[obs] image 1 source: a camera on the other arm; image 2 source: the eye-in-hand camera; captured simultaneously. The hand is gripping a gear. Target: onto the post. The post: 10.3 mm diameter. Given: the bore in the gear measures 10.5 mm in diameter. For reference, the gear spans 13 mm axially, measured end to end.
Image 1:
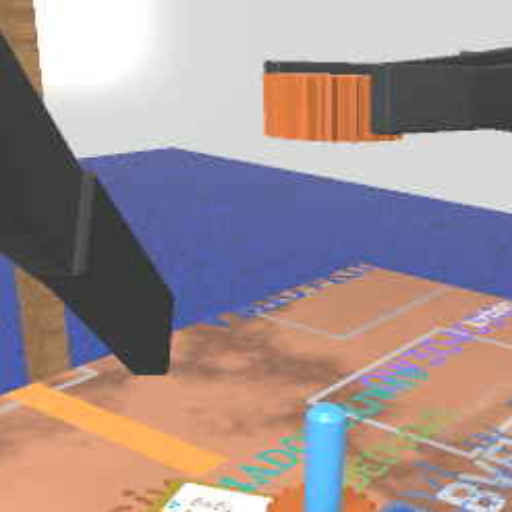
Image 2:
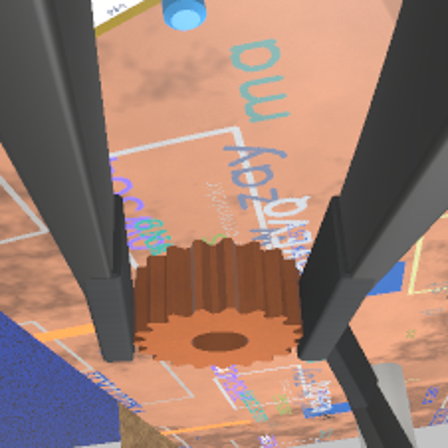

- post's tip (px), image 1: (327, 408)
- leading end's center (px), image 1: (334, 136)
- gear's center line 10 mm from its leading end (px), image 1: (334, 88)
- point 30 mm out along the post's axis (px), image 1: (332, 298)
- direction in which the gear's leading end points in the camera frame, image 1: [-0.03, 0.93, 0.38]
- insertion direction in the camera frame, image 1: [-0.08, 0.90, 0.42]
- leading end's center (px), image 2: (217, 278)
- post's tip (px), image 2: (185, 20)
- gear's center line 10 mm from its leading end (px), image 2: (219, 328)
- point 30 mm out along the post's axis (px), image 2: (199, 115)
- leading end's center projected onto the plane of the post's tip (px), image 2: (183, 23)
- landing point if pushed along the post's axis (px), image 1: (322, 408)
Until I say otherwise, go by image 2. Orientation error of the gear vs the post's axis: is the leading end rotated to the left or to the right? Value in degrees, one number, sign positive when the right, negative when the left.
+4
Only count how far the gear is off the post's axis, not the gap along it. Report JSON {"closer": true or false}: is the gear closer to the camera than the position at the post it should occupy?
{"closer": false}
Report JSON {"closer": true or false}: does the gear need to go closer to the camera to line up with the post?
{"closer": true}
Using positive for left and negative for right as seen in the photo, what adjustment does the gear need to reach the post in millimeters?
-0.7 mm
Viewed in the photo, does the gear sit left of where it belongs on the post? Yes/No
Yes
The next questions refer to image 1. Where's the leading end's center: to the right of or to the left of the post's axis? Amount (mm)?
1.2 mm left
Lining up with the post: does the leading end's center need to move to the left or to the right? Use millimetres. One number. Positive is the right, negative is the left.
+1.2
